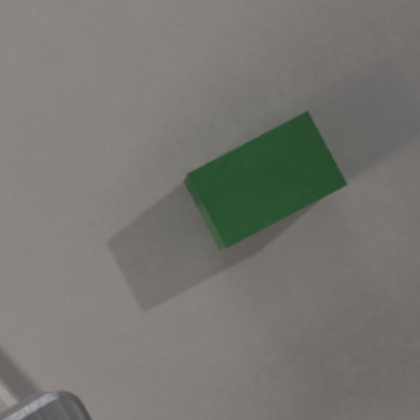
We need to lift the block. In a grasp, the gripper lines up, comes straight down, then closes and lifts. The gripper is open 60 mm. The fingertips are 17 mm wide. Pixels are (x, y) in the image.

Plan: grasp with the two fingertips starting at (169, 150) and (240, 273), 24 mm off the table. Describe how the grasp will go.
It's held firmly, and lifts cleanly.
